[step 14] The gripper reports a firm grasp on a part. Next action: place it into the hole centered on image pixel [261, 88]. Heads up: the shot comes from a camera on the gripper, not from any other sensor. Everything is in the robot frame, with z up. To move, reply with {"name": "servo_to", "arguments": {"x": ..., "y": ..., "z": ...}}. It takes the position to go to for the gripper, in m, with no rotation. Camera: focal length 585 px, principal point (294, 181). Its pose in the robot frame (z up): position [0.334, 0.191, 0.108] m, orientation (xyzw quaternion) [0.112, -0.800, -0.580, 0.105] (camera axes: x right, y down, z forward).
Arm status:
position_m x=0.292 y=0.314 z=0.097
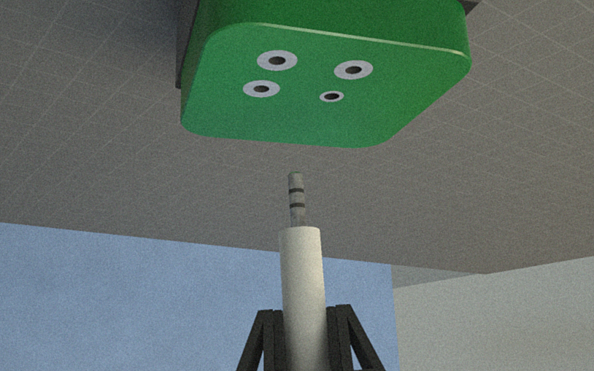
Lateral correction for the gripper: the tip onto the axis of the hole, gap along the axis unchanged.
{"name": "servo_to", "arguments": {"x": 0.297, "y": 0.324, "z": 0.097}}
